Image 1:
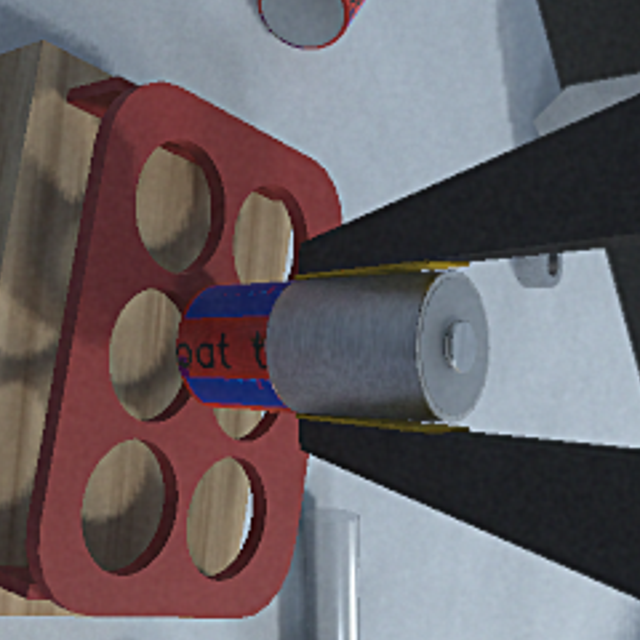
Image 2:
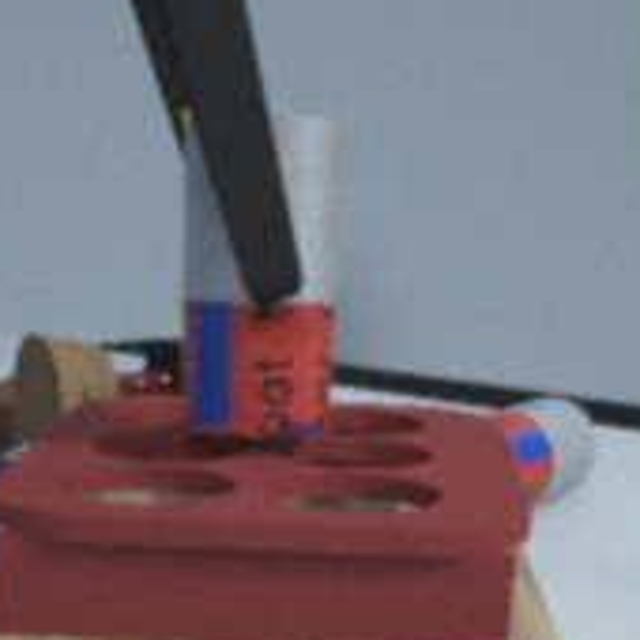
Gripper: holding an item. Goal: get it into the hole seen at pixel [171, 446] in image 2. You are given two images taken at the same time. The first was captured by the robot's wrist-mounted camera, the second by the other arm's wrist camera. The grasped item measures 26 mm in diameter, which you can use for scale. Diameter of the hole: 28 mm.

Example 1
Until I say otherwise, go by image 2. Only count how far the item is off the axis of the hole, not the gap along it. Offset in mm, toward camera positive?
-3 mm
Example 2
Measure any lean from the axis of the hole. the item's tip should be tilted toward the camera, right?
no
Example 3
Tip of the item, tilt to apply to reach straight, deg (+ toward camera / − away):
-3°
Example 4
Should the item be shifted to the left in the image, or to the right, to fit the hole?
It should be shifted to the left.
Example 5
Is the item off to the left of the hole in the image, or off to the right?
It's off to the right.
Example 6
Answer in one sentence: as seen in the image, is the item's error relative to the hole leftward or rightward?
Its error is rightward.
